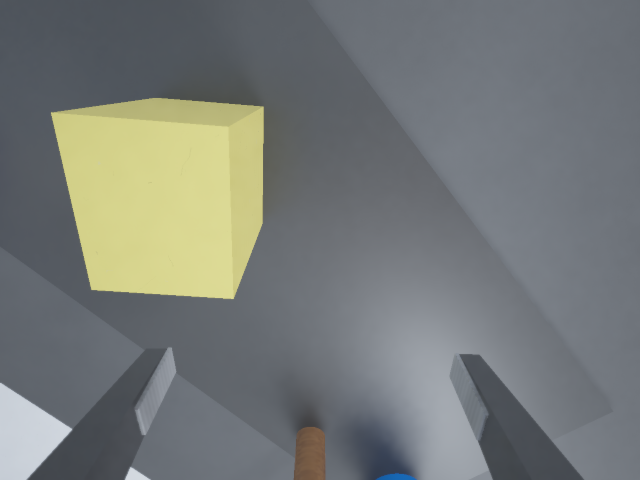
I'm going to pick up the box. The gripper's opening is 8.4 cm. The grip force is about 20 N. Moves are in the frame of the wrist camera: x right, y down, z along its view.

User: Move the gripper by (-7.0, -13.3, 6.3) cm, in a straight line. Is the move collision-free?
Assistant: No.
